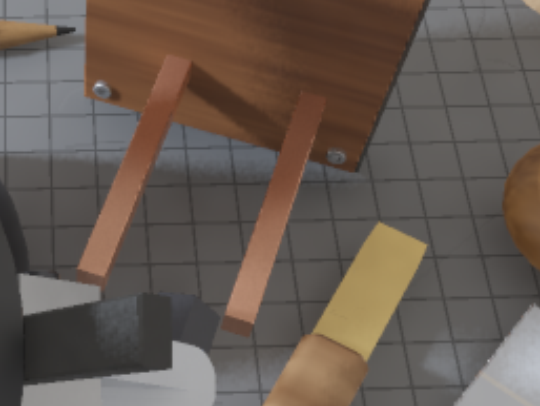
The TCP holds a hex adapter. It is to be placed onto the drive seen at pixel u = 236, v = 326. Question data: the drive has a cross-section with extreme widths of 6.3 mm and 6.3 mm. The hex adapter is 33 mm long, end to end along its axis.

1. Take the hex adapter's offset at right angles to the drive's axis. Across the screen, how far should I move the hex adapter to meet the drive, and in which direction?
11 mm to the right
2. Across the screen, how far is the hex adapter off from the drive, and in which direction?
11 mm to the left
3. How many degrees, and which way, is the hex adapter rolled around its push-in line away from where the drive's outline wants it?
20° counterclockwise.
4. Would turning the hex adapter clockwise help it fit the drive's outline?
Yes.
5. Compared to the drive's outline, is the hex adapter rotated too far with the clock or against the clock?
against
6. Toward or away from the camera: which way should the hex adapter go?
Away from the camera
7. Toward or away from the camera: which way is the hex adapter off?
Toward the camera
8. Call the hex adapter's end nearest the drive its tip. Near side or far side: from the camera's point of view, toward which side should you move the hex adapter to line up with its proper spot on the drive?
Far side
